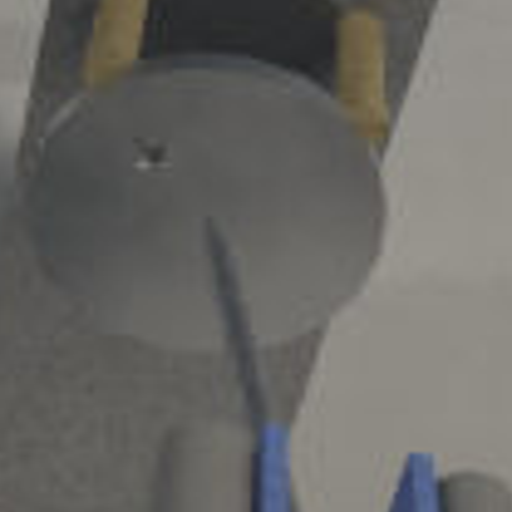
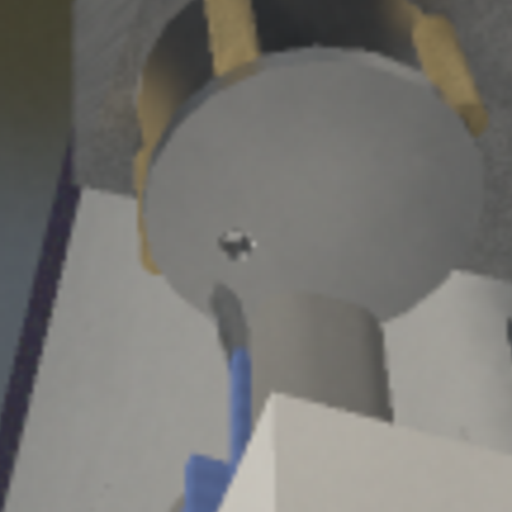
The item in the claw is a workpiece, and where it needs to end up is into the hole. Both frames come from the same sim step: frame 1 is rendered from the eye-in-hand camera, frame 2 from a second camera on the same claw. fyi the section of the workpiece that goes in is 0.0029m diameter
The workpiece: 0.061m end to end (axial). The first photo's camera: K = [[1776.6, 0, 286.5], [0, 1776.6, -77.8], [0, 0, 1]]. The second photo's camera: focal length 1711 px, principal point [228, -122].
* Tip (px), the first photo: [208, 217]
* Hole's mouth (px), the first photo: [151, 153]
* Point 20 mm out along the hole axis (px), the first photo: [131, 287]
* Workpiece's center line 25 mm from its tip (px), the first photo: [259, 424]
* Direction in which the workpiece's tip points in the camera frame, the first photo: [-0.20, -0.53, 0.82]
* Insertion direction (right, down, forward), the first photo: [0.02, -0.50, 0.87]
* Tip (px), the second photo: [217, 282]
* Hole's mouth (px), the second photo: [235, 245]
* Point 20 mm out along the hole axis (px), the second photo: [252, 375]
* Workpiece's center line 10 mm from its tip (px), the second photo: [233, 331]
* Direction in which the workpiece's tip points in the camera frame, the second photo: [-0.15, -0.23, 0.96]
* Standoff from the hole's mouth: 14.3 mm
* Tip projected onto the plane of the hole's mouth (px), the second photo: [207, 194]
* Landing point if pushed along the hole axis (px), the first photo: [217, 125]

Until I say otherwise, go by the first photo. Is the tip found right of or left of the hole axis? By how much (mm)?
Right, 6.2 mm

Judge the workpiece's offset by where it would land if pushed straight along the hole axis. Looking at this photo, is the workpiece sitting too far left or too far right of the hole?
It's sitting too far right.

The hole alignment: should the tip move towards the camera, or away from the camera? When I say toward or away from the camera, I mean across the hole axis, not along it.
Away

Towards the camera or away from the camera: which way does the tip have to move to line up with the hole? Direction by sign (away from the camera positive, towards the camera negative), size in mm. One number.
+4.4

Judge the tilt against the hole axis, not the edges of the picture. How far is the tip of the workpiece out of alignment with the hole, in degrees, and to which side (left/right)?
13 degrees, left
